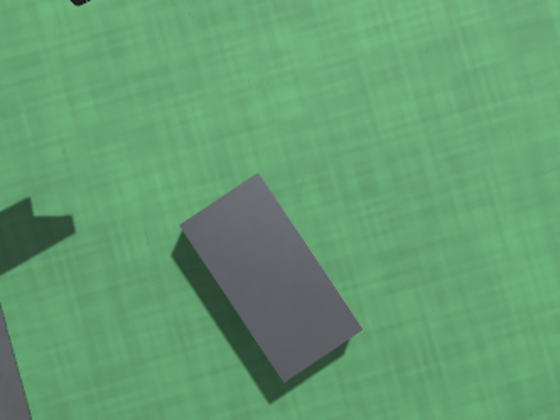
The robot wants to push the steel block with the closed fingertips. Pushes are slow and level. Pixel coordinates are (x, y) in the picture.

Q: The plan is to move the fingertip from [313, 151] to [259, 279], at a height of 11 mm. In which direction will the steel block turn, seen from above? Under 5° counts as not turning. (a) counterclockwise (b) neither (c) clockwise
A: a
